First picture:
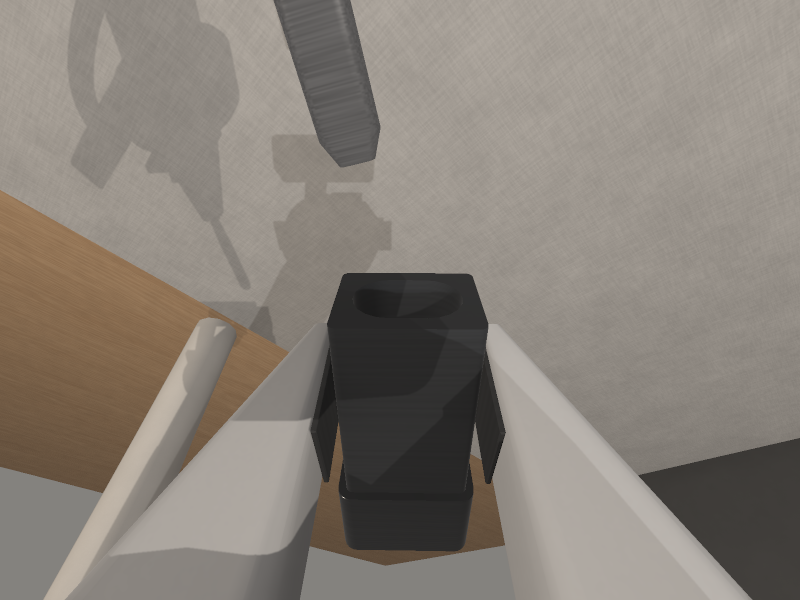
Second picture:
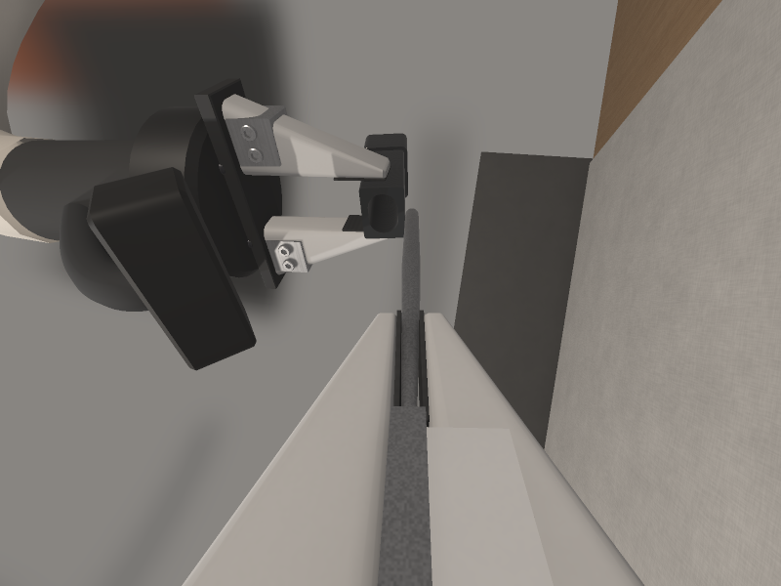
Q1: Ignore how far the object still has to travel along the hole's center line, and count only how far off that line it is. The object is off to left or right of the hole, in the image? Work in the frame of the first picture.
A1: Left
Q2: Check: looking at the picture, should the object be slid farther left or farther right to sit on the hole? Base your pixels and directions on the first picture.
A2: Farther right
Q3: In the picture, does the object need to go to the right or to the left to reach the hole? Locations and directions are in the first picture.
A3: It needs to go to the right.
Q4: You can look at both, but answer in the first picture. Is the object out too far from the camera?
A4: Yes
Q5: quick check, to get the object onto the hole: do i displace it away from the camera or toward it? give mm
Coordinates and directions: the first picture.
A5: toward the camera, 11.3 mm
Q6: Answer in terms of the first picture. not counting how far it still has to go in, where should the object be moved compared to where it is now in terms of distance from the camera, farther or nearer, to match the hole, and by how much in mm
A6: nearer, 11.3 mm
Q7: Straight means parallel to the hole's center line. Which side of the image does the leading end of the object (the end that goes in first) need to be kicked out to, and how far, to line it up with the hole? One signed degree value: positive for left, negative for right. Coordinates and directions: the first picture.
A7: 13°
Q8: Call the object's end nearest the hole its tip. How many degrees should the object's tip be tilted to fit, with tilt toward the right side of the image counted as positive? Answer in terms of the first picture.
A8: -13°
